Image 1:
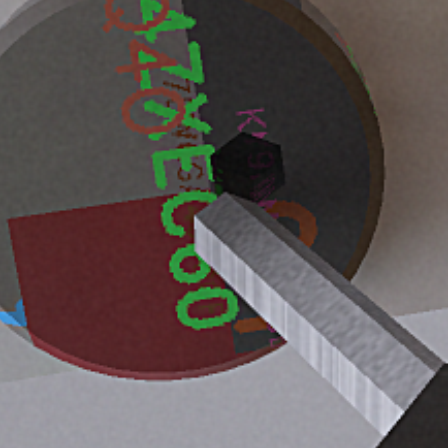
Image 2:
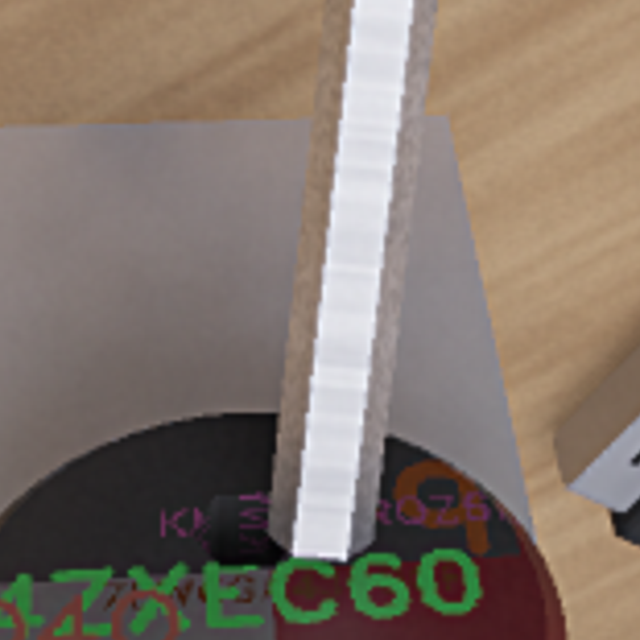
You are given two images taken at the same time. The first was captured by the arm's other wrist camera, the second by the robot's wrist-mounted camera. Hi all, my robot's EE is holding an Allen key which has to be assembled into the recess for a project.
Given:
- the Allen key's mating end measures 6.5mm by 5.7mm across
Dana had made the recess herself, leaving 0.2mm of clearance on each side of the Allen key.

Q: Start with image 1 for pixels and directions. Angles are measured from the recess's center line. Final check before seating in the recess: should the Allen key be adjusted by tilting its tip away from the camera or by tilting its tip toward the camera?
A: It should be adjusted by tilting its tip 3° away from the camera.

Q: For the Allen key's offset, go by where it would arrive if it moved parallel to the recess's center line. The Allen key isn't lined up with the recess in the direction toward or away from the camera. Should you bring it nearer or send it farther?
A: Nearer

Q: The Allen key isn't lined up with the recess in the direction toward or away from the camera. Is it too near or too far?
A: Too far

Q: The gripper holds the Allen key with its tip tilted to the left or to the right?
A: The tip is tilted to the left.

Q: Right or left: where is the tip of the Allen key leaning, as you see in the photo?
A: left

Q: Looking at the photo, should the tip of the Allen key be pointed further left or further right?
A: It should be pointed further right.

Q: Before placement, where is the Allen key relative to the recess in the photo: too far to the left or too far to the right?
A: It's too far to the left.

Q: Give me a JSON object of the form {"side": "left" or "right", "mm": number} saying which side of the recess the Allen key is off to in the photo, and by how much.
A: {"side": "left", "mm": 1.8}

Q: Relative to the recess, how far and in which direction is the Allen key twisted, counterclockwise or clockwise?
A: It's twisted 6° clockwise.
